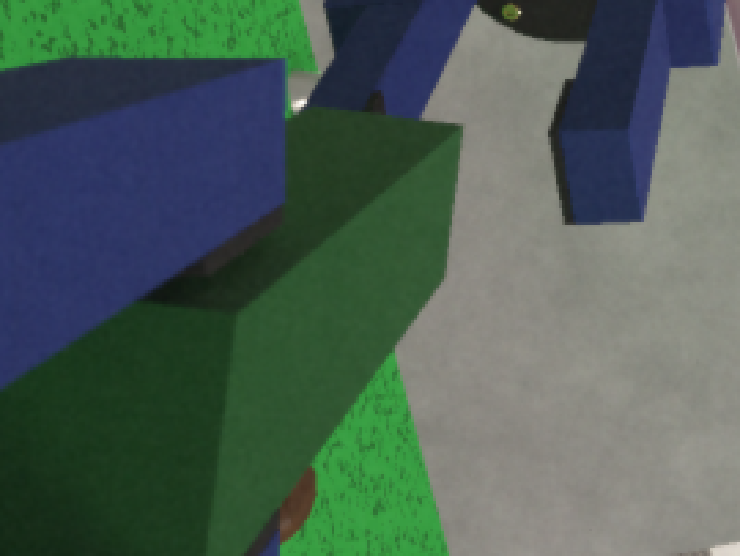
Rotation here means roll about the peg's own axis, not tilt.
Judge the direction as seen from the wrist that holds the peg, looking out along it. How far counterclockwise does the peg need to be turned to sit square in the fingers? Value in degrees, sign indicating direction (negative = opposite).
6.7
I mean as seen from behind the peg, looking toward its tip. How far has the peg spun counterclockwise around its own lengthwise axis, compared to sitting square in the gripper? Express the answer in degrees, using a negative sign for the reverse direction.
-6.7
